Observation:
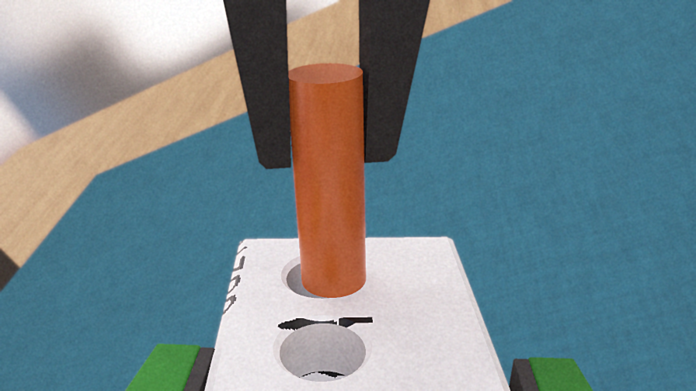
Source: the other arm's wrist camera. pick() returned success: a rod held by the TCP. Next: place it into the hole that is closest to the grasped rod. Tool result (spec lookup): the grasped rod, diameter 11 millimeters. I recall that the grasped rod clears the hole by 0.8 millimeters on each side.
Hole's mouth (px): (322, 273)
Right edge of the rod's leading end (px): (366, 277)
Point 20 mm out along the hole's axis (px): (321, 168)
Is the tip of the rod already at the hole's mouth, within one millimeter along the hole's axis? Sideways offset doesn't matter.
Yes
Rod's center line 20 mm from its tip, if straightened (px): (334, 171)
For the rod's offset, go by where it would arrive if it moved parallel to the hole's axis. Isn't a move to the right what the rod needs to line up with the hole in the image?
No
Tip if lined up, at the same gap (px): (322, 271)
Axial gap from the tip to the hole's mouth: 0.4 mm
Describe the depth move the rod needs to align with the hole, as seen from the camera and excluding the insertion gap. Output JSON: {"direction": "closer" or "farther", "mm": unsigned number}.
{"direction": "farther", "mm": 2.0}
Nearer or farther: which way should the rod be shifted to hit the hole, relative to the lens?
Farther
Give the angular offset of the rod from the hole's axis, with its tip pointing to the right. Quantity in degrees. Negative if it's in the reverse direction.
2
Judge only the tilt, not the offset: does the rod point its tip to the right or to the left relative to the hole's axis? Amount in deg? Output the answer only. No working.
2° right
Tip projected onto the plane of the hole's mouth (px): (333, 280)
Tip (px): (333, 278)
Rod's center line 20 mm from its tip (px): (328, 171)
